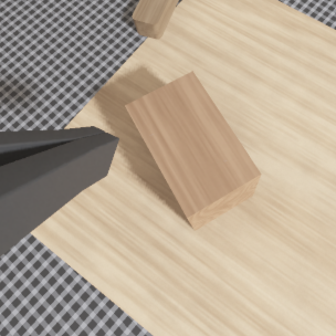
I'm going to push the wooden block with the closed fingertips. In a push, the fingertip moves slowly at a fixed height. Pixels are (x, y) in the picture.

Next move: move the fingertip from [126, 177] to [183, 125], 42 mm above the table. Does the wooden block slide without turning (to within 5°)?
No
